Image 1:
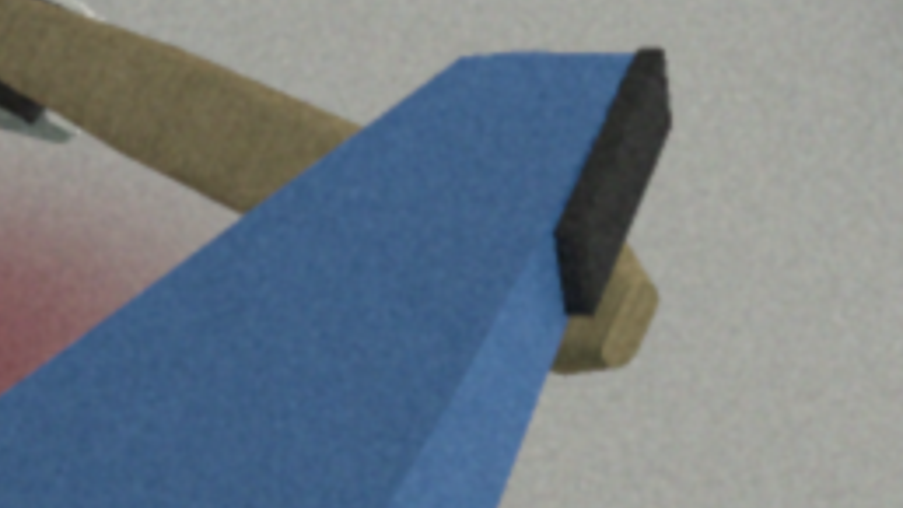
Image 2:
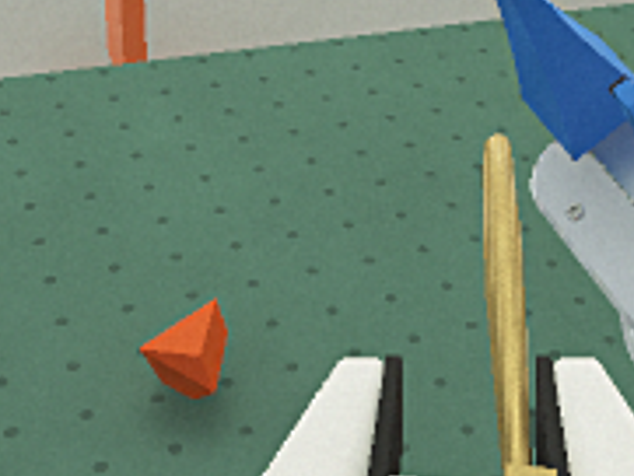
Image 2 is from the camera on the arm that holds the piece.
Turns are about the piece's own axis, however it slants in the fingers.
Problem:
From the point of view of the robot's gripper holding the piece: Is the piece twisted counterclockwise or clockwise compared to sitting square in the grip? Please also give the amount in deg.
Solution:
7° clockwise
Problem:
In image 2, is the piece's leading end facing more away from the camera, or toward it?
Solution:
Away
